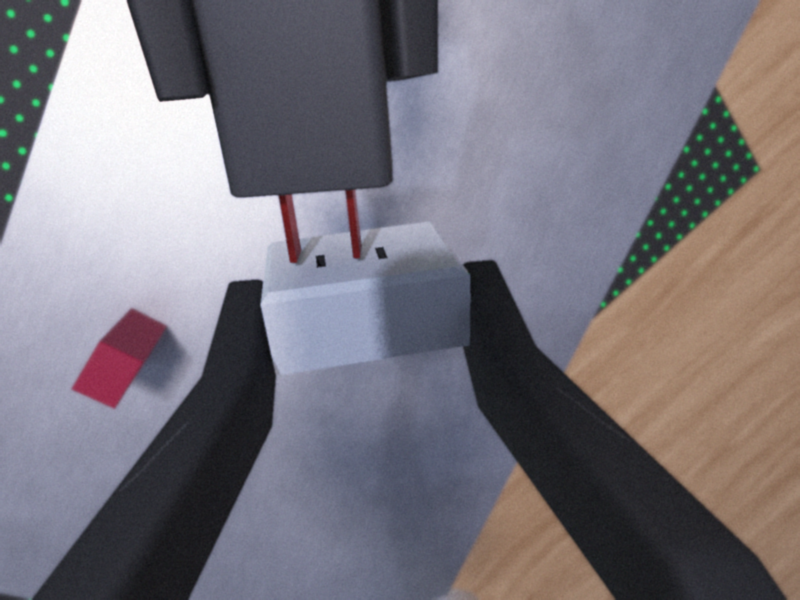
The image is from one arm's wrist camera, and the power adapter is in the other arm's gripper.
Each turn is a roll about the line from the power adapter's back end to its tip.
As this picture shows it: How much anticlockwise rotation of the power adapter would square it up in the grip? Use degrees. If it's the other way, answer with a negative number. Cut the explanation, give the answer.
21

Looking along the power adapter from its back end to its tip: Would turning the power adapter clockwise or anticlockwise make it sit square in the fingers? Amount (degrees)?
21 degrees anticlockwise

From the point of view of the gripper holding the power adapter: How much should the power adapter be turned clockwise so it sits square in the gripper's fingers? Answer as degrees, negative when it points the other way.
-21
